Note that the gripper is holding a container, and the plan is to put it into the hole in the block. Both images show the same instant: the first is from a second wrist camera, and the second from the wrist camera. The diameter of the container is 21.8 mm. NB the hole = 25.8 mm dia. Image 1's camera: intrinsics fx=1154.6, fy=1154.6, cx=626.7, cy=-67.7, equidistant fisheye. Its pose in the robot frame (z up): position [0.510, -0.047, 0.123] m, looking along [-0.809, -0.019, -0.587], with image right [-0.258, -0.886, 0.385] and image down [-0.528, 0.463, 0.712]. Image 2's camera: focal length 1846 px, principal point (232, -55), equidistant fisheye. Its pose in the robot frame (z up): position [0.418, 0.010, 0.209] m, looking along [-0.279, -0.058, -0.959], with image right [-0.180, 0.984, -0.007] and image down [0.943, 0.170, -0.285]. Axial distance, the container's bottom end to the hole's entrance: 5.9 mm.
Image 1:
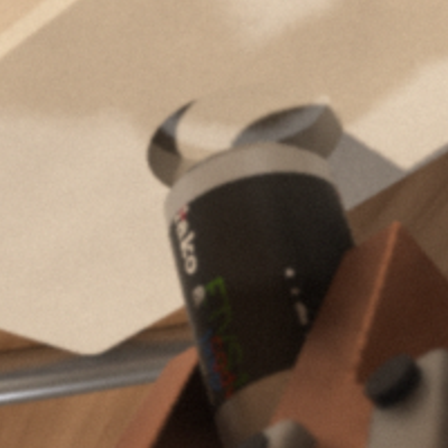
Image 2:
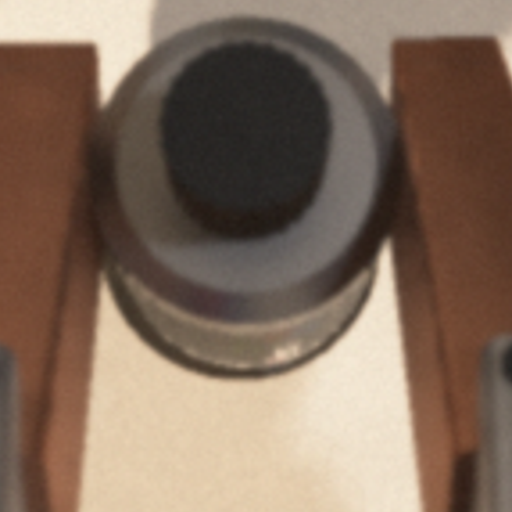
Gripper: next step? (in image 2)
It's lined up and straight, so push it straight in.
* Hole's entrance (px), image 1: (245, 144)
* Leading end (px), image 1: (245, 182)
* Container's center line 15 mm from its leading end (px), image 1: (275, 289)
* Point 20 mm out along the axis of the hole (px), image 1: (282, 282)
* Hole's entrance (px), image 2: (240, 238)
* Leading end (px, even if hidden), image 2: (247, 244)
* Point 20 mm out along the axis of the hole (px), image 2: (239, 206)
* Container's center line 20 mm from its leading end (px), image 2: (246, 204)
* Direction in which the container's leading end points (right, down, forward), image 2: [0.01, 0.31, 0.95]
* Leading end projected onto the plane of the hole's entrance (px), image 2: (247, 253)
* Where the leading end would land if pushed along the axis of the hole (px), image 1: (235, 143)
